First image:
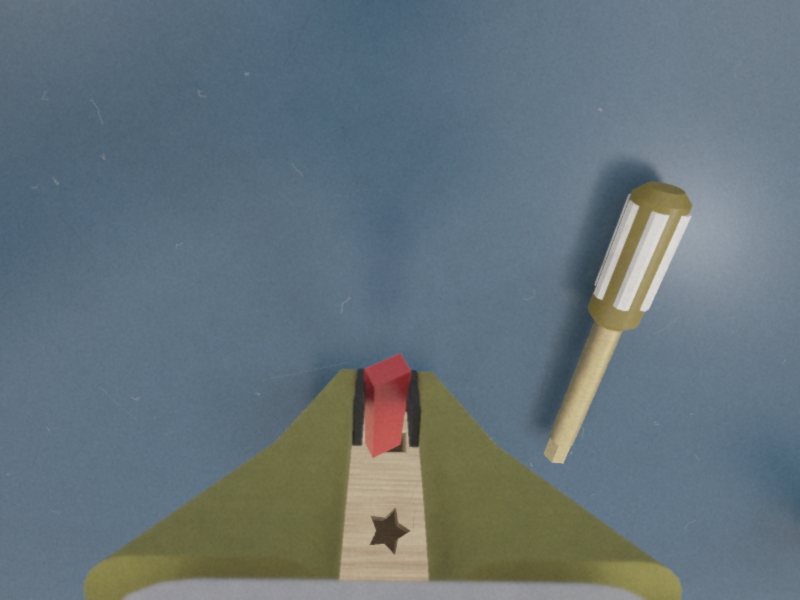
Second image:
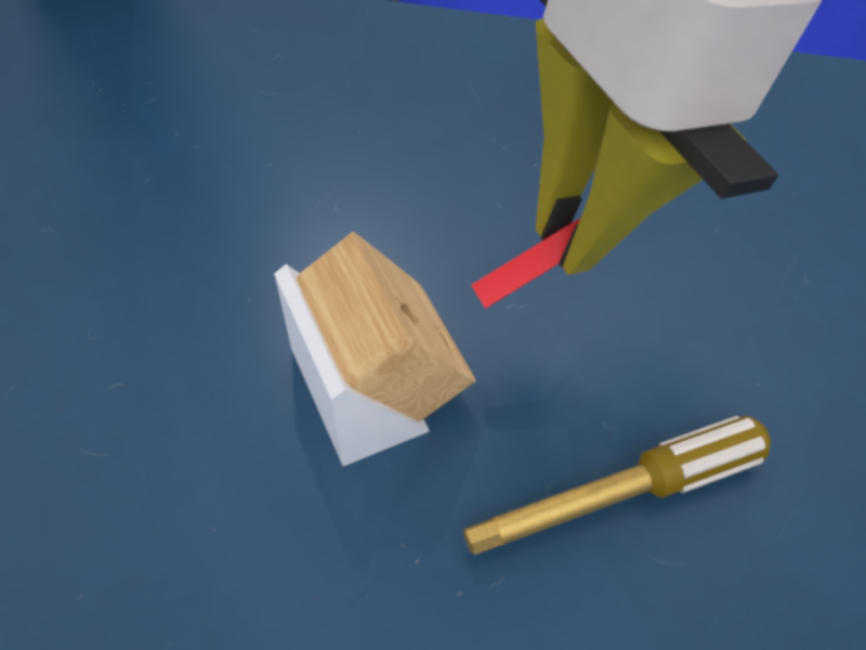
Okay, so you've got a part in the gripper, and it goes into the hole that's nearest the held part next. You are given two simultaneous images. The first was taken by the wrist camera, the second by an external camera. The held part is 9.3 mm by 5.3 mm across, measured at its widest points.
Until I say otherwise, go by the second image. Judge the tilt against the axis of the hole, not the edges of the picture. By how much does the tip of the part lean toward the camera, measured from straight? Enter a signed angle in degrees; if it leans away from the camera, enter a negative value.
8°
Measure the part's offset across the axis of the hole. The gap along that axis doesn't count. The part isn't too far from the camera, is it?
No, it isn't.
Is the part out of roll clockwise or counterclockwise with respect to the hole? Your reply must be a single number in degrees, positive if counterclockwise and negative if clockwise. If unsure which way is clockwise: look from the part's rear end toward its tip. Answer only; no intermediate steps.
28
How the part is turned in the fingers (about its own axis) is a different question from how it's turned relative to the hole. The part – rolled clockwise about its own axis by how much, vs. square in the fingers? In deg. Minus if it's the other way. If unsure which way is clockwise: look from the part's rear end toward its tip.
-28
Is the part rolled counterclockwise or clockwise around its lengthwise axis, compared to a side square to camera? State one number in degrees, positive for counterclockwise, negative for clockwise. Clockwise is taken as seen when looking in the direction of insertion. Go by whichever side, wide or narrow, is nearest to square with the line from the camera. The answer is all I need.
-4
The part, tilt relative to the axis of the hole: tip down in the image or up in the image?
up
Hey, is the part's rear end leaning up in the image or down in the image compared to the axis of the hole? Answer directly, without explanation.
down
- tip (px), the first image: (382, 443)
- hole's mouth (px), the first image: (390, 441)
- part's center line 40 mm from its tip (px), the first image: (387, 382)
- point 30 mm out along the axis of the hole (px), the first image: (393, 420)
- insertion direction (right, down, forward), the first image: [-0.05, 0.47, 0.88]
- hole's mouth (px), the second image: (444, 338)
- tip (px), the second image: (478, 296)
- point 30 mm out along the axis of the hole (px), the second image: (512, 288)
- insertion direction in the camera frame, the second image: [-0.79, 0.59, 0.20]
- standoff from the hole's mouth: 18.8 mm
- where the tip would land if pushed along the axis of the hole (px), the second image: (435, 328)
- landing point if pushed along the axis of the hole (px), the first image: (381, 454)
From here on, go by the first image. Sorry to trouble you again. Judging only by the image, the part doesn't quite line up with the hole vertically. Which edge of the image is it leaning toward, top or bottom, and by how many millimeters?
Bottom, 4.3 mm
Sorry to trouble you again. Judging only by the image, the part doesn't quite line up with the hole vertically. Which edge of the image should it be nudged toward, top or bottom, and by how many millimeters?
Top, 4.3 mm
